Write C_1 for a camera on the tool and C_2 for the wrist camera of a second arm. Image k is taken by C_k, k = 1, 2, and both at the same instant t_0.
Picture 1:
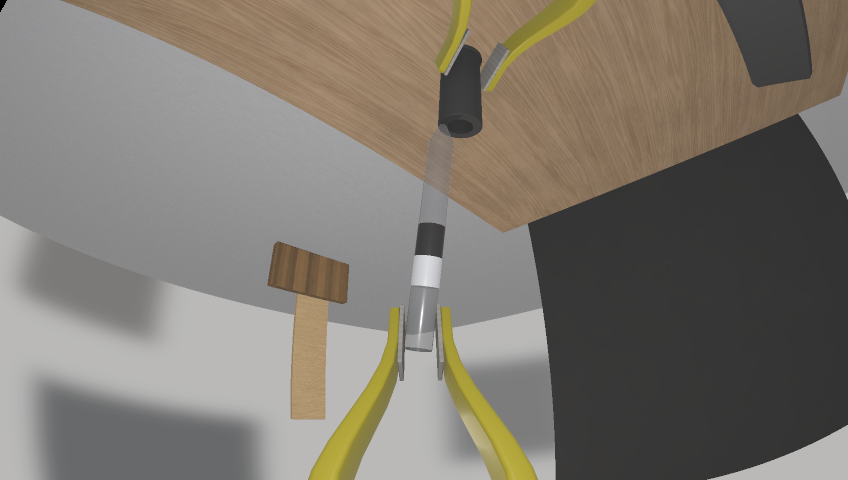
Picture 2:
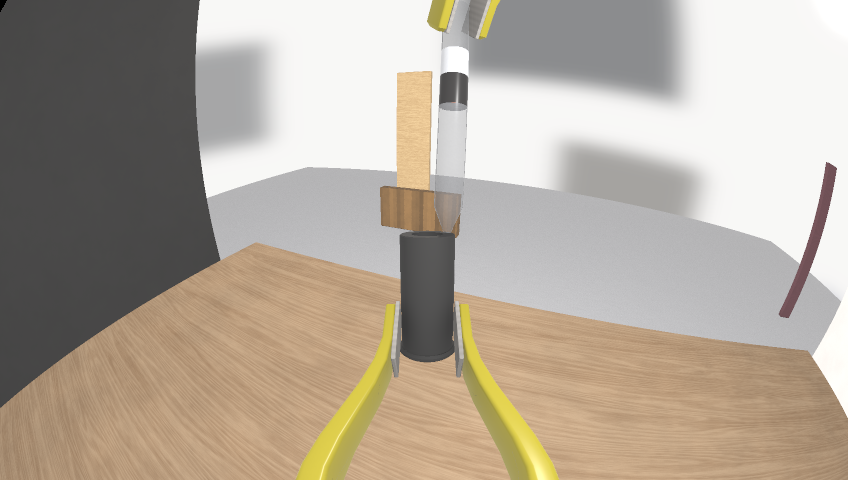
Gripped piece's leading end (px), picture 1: [443, 125]
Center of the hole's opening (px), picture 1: [460, 126]
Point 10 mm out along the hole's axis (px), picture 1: [460, 143]
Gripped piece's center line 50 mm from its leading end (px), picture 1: [432, 219]
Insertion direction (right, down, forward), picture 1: [0.06, -0.98, 0.20]
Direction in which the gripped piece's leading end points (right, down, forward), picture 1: [0.11, -0.97, 0.19]
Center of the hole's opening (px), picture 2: [427, 233]
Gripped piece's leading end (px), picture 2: [446, 232]
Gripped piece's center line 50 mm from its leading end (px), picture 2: [452, 113]
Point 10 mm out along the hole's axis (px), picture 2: [427, 209]
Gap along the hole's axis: 0 mm
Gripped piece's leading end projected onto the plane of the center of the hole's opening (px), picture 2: [446, 232]
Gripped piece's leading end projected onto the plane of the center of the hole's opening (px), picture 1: [443, 125]
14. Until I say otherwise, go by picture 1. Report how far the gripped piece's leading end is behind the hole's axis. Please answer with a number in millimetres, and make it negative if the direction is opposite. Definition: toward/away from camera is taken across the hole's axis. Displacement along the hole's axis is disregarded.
-1
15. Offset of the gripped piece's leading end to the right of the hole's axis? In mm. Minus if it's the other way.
-9
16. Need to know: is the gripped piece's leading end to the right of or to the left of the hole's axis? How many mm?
Left, 9 mm
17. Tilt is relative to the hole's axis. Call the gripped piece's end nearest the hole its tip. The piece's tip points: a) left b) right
b
